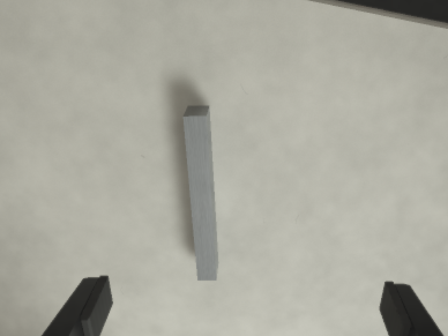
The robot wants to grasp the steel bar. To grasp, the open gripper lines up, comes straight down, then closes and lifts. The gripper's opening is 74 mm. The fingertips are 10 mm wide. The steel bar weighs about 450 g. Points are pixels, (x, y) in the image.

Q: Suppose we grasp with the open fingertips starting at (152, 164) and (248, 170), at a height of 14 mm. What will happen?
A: It's held firmly, and lifts cleanly.
